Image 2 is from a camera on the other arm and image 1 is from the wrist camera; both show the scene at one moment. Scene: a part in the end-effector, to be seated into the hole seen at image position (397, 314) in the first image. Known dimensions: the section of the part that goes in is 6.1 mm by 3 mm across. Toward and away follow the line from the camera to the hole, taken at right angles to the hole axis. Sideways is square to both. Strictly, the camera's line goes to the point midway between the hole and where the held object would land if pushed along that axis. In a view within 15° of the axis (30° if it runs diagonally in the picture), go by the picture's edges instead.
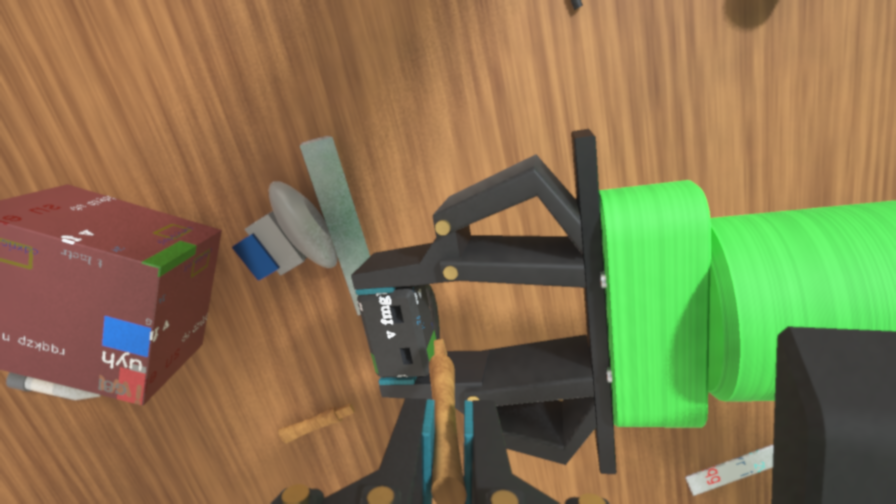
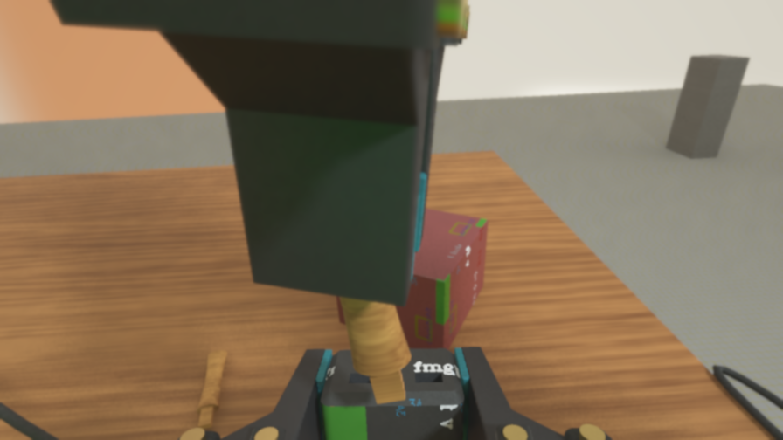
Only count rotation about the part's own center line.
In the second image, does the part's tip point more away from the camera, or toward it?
away
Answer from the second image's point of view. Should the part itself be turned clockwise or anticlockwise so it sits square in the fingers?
clockwise
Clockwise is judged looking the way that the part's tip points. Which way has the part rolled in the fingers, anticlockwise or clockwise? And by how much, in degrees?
anticlockwise, 12°
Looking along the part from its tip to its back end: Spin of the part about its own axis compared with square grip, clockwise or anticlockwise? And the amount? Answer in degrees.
clockwise, 12°
